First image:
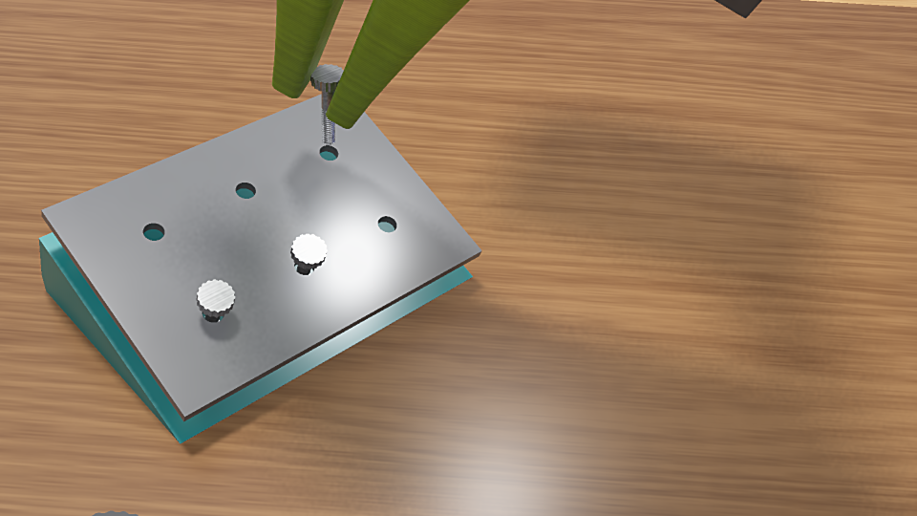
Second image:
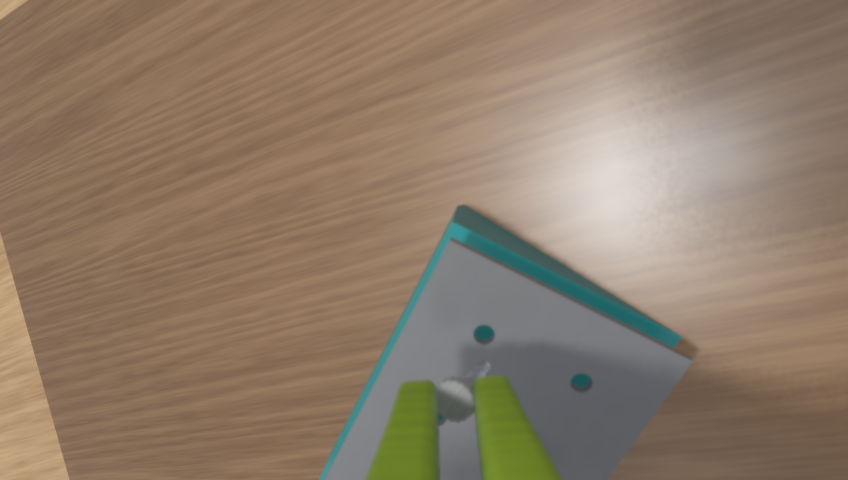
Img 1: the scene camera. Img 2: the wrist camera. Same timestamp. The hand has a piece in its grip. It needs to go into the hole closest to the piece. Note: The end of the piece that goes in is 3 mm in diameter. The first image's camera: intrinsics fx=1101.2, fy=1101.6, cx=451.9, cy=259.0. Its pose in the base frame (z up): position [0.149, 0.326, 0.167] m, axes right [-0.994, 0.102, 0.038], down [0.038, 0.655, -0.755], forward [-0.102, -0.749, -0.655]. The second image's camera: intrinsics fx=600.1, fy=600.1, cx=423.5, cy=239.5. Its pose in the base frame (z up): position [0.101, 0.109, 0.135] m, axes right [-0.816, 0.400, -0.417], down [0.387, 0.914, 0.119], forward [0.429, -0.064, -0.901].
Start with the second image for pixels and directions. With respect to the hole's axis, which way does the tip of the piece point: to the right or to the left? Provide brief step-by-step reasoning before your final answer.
Tip at (483, 368)
10 mm back along its center line: (467, 386)
If it were straight, that would be at (482, 396)
The difference has a component of 15.7 px to the left
At about 5.74 px/mm, that's 15.7 / 5.74 = 2.7 mm
Its back end leans asin(2.7 / 10) = 16° that way, so its tip points to the right
=> right

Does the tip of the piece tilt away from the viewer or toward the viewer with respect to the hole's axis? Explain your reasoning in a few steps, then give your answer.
Tip at (483, 368)
10 mm back along its center line: (467, 386)
If it were straight, that would be at (482, 396)
The difference has a component of 6.9 px toward the viewer
At about 5.05 px/mm, that's 6.9 / 5.05 = 1.4 mm
Its back end leans asin(1.4 / 10) = 8° that way, so its tip points away from the viewer
=> away

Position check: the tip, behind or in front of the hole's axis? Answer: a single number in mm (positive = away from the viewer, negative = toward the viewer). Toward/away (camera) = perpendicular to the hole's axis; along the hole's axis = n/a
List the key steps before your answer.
The second image: tip at (483, 368), hole at (484, 334)
The first image: tip at (328, 141), hole at (328, 152)
Let g be the gap along the axis, d the offset away from the second image's camera, and s the offset to the right in the second image
s ≈ 0.3 mm
In the second image it looks 6.3 mm out along the axis: 0.43 g + 0.9 d = 6.3
In the first image it looks 2.4 mm out along the axis: 0.64 g - 0.73 d - 0.24 s = 2.4
Solving: g = 7.7 mm, d = 3.3 mm
=> +3.3
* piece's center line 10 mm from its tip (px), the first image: (328, 102)
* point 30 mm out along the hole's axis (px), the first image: (354, 61)
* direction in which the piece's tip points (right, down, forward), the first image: [-0.07, 0.74, 0.67]
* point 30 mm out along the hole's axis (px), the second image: (478, 419)
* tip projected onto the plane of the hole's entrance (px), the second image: (484, 349)
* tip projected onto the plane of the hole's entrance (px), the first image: (322, 162)

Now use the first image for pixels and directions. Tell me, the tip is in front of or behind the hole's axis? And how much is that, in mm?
3.2 mm in front

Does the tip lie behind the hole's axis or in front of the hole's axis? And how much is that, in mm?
3.2 mm in front
